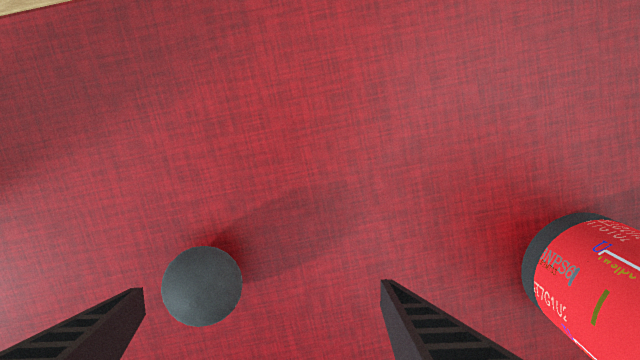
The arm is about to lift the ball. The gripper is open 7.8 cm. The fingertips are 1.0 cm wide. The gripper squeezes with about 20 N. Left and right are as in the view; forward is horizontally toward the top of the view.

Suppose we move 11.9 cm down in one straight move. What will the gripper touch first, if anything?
The table

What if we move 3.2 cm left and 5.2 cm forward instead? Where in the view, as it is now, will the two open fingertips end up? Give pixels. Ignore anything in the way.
(23, 142) and (282, 136)

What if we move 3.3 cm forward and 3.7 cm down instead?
(171, 180) and (366, 175)

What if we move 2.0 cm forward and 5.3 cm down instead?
(184, 202) and (361, 197)

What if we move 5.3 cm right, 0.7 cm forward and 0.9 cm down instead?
(305, 268) and (525, 260)

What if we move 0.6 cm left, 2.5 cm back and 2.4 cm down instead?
(156, 329) and (353, 322)

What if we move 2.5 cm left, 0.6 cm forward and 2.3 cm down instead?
(98, 258) and (305, 251)

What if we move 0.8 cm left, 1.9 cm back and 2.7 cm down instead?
(151, 313) and (346, 306)
